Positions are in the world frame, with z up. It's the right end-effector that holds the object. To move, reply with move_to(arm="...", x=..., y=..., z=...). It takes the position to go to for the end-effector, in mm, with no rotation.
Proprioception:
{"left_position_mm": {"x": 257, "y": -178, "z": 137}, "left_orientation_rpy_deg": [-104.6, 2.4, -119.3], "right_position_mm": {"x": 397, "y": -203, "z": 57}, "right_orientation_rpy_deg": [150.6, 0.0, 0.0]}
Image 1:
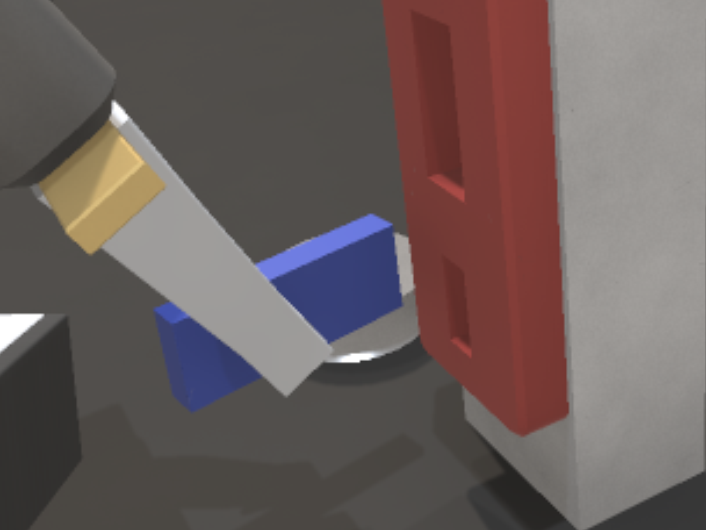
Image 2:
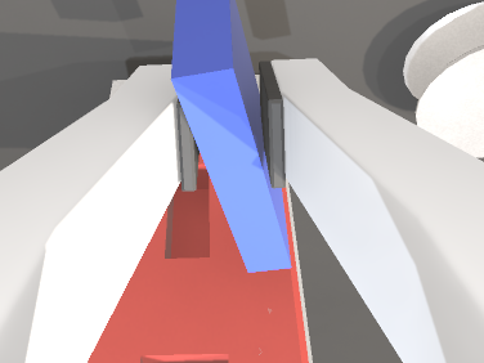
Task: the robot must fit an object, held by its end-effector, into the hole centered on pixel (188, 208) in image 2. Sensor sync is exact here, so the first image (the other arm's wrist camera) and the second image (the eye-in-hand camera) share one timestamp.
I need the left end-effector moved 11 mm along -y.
move_to(arm="left", x=257, y=-189, z=137)
